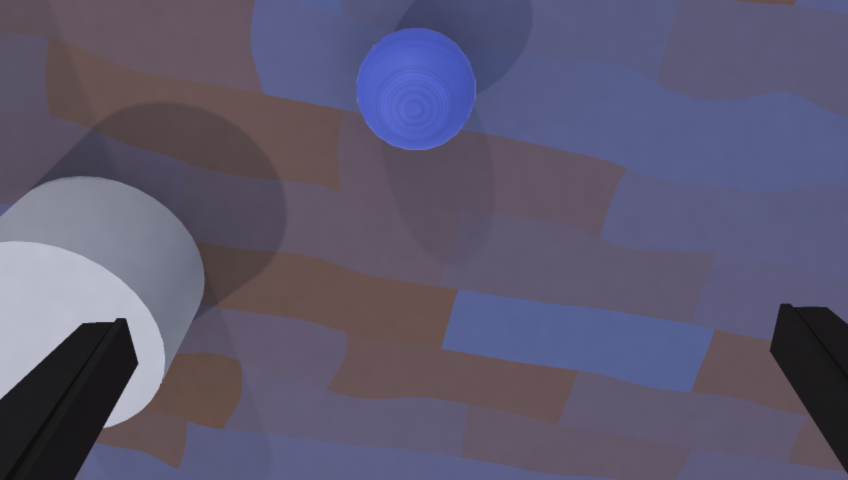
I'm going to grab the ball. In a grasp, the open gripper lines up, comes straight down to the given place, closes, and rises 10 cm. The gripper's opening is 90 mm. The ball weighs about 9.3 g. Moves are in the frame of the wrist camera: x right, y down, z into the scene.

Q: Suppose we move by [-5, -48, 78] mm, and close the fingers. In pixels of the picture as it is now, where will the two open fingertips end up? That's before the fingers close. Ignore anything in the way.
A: [234, 102] and [603, 90]

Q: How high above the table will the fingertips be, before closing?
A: 28 mm

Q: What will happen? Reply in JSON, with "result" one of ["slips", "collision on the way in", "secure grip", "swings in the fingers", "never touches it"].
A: {"result": "slips"}

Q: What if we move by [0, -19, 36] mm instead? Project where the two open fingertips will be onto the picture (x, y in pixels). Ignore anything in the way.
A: [206, 213] and [683, 201]

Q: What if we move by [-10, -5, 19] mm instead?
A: [116, 296] and [659, 284]
